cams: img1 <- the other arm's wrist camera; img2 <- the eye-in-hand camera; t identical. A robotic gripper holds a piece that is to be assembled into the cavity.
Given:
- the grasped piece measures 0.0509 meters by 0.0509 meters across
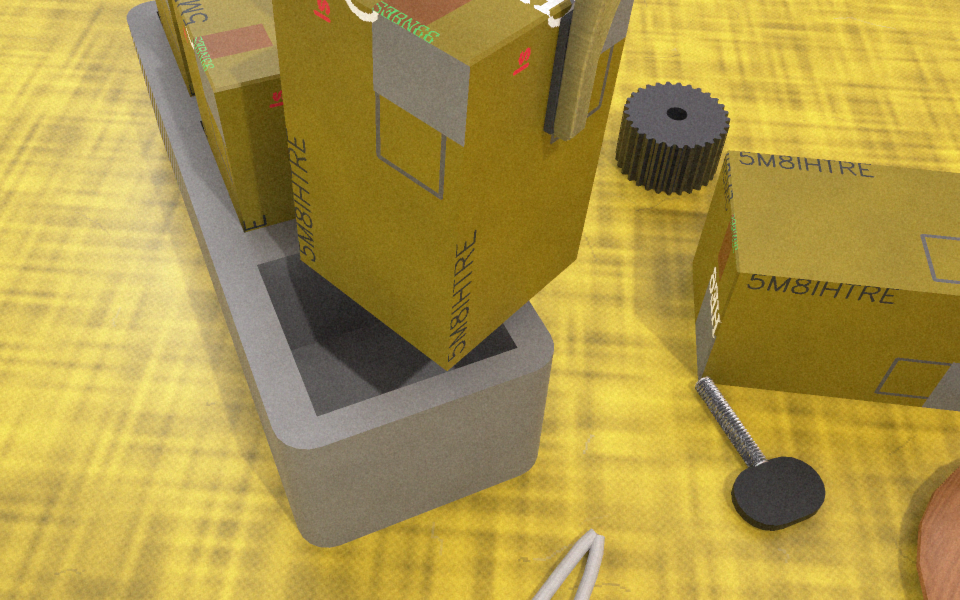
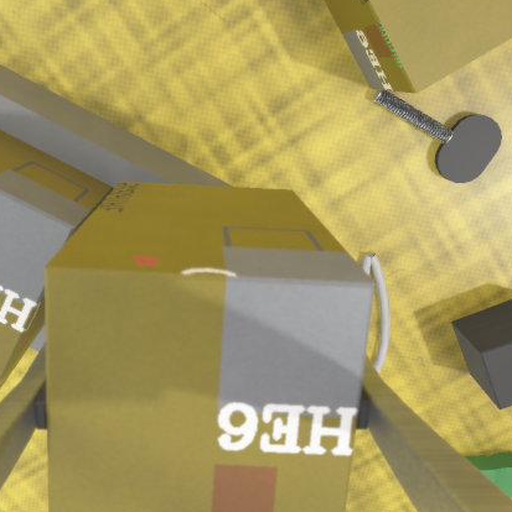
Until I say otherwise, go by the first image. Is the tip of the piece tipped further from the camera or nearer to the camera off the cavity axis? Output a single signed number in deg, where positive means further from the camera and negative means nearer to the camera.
0
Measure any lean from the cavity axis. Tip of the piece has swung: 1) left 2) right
1
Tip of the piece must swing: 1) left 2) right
2
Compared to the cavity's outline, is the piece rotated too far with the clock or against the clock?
against
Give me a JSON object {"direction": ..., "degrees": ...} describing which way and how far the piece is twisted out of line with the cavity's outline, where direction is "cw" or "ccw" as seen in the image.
{"direction": "ccw", "degrees": 25}
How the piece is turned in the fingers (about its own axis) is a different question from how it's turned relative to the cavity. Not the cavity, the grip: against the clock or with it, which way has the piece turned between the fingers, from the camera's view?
with
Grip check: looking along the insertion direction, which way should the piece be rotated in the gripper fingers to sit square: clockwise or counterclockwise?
Counterclockwise
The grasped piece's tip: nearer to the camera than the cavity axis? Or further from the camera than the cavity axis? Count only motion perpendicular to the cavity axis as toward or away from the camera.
Further
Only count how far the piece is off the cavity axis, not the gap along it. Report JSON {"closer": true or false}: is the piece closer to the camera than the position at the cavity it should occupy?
{"closer": false}
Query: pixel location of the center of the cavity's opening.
(383, 305)
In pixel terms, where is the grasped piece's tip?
(440, 261)
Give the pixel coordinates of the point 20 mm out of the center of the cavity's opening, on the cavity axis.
(379, 251)
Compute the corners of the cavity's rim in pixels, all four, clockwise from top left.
(256, 265), (437, 213), (517, 347), (316, 416)
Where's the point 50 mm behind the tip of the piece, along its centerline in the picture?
(449, 106)
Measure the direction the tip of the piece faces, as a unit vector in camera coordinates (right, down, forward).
[-0.07, 0.65, 0.76]
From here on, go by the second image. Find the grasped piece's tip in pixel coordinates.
(202, 266)
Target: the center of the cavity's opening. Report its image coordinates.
(188, 312)
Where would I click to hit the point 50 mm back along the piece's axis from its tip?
(202, 333)
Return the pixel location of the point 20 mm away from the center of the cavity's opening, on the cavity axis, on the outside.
(184, 339)
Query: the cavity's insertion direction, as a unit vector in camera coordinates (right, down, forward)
[0.03, -0.27, 0.96]
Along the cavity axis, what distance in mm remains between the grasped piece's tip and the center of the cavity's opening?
5.2 mm
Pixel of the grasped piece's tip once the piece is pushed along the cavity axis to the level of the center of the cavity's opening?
(202, 261)
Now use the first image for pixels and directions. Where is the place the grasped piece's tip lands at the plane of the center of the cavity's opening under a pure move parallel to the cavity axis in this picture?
(440, 274)
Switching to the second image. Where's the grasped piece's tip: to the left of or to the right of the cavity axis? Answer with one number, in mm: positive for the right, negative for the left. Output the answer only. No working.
2.7
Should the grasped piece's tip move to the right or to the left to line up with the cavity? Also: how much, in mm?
Left, 2.7 mm
